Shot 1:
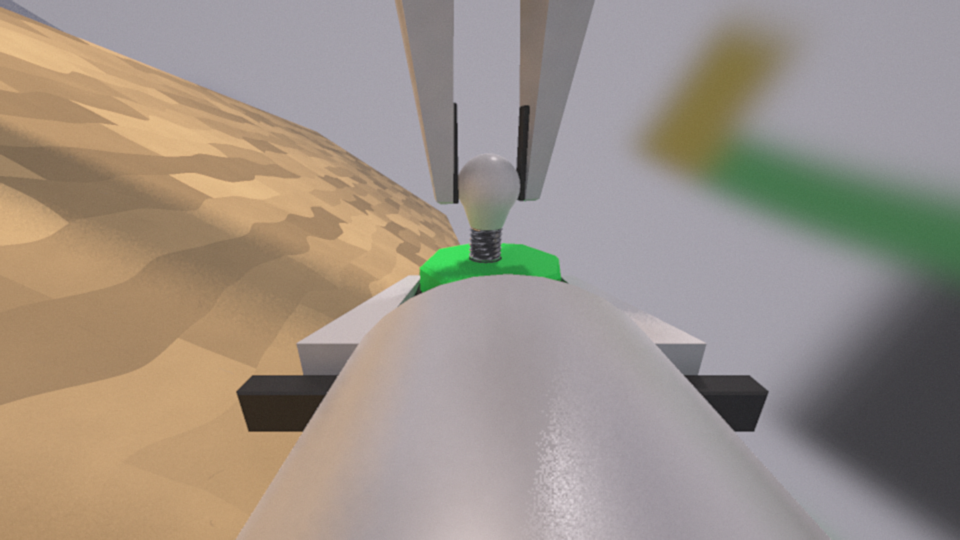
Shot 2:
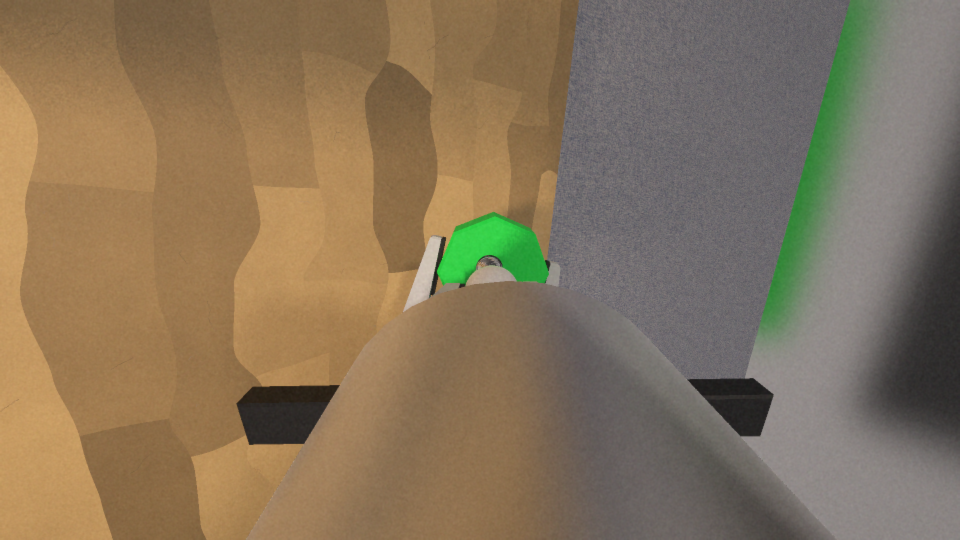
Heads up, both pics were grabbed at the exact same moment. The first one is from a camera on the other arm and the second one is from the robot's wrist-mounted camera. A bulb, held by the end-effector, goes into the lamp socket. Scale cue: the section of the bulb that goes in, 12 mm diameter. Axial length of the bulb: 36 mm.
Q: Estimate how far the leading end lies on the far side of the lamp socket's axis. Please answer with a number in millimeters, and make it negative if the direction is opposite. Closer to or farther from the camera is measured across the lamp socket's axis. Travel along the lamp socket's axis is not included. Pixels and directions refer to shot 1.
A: 0.1
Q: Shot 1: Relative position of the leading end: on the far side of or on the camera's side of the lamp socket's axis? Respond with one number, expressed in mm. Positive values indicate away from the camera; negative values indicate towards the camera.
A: 0.1
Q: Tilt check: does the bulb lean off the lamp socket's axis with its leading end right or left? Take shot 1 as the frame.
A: left
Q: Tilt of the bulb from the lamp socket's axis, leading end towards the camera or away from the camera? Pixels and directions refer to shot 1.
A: away
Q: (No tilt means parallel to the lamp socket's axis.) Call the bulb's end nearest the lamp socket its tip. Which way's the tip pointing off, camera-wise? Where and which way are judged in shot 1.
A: Away from the camera.
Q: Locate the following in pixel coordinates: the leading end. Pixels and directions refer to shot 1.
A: [484, 255]
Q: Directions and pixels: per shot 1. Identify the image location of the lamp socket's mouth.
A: [485, 257]
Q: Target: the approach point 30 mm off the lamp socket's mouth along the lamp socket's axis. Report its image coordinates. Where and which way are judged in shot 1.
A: [486, 173]
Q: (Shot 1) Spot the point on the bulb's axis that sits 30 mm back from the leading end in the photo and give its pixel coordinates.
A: [488, 172]
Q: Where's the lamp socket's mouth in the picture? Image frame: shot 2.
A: [489, 267]
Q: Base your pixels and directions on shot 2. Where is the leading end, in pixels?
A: [489, 268]
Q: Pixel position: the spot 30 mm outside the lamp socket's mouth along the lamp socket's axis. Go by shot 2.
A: [491, 291]
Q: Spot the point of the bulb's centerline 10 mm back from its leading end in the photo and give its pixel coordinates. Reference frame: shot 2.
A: [490, 276]
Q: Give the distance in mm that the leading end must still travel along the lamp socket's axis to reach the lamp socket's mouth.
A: 0.7 mm
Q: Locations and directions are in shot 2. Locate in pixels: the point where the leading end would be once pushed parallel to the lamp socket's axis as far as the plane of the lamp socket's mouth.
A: [488, 267]
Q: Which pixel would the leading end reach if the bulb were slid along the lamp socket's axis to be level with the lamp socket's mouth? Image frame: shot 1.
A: [484, 257]
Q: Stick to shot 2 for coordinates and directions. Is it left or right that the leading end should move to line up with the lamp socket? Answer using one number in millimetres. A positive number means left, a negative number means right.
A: -0.1
